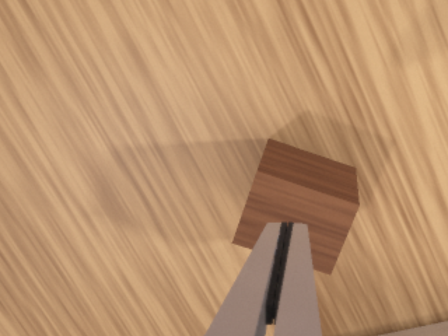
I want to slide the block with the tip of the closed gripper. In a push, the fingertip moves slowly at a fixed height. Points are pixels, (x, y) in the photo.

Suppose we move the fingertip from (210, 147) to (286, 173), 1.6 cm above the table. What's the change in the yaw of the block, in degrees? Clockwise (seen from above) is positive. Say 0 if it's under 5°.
21
